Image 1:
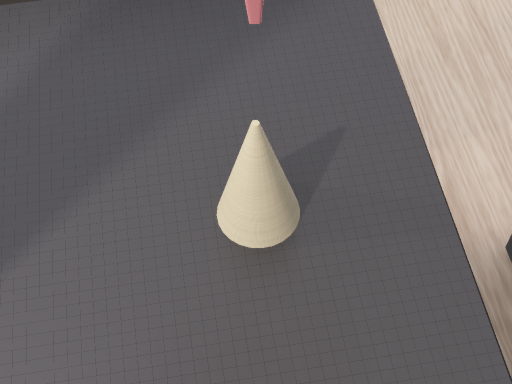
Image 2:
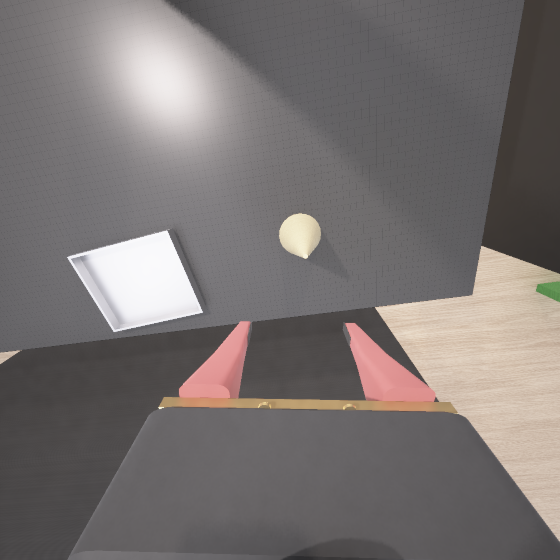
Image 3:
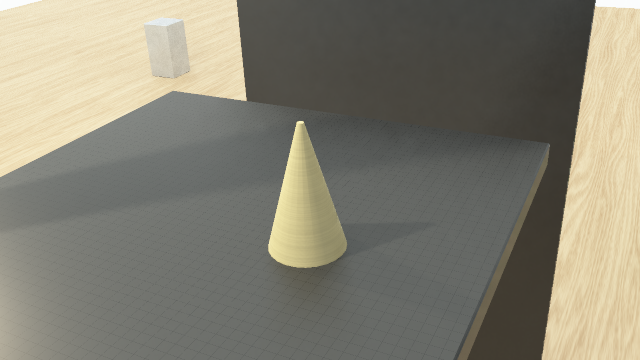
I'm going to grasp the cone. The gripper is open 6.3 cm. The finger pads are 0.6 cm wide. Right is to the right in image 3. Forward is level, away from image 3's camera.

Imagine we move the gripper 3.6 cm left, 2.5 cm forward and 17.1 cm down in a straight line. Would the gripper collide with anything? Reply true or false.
false
